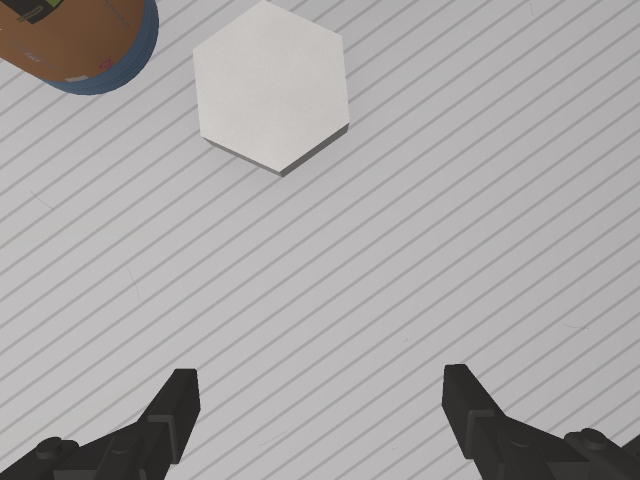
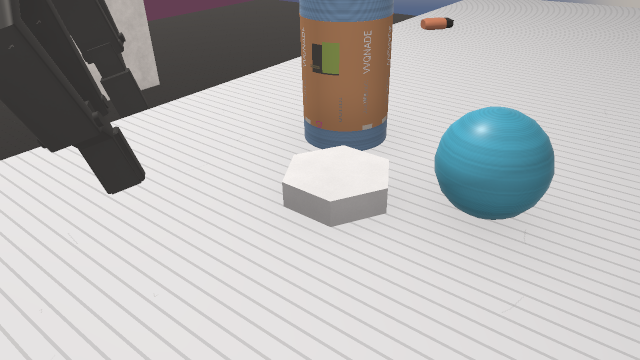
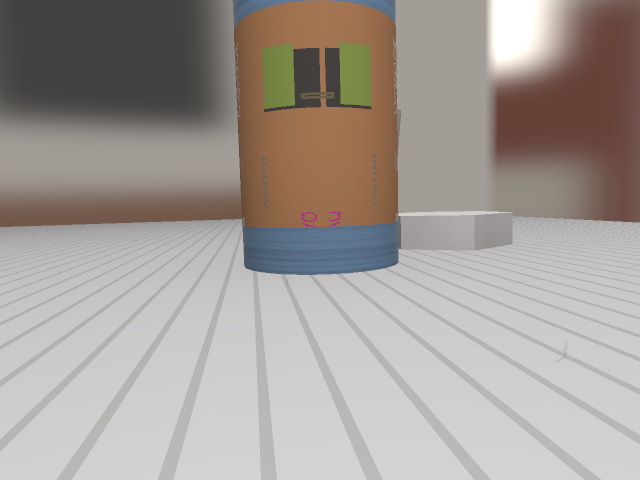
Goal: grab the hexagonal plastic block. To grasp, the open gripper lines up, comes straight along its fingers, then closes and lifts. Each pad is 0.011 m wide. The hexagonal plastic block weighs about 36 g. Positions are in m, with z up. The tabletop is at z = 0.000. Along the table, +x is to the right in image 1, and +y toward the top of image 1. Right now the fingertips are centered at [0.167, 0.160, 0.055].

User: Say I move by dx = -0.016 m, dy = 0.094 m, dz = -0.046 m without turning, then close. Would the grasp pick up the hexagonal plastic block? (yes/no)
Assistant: yes

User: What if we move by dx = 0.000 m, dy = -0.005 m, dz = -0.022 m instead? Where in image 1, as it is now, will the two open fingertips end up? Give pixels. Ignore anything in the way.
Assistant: [217, 380] and [423, 377]

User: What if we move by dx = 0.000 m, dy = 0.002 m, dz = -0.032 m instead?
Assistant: [224, 351] and [416, 348]

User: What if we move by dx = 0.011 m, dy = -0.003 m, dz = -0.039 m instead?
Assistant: [257, 358] and [439, 355]

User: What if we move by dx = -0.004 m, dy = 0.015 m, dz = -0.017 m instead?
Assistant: [203, 322] and [415, 319]
